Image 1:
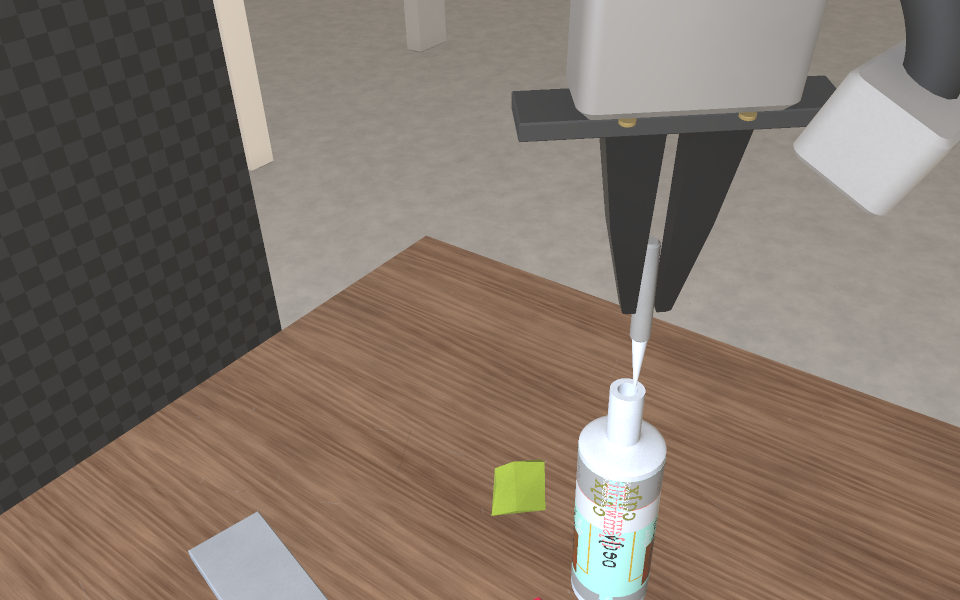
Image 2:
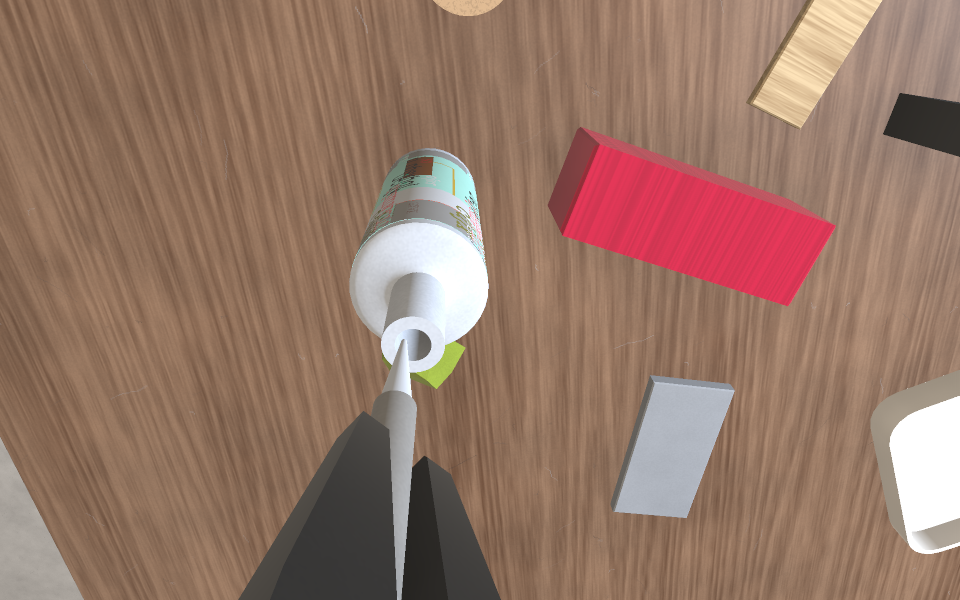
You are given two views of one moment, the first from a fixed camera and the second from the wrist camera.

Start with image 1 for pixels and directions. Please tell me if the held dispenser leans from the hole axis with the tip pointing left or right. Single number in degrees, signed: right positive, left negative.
0

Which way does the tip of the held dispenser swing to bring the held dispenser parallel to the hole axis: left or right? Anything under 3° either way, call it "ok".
ok

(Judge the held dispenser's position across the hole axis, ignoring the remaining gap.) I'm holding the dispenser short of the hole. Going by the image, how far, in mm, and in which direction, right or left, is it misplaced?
2.6 mm, right

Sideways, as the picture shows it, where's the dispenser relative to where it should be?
Too far right
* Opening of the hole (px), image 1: [627, 389]
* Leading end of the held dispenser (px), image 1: [634, 385]
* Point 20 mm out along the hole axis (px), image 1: [631, 348]
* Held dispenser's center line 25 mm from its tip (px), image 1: [640, 333]
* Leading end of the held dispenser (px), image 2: [404, 341]
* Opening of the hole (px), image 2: [413, 345]
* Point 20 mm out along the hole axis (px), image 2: [407, 398]
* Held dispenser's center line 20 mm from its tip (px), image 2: [396, 395]
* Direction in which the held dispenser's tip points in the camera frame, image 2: [-0.04, -0.42, 0.90]
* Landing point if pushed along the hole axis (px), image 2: [404, 336]
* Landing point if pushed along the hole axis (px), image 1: [634, 389]
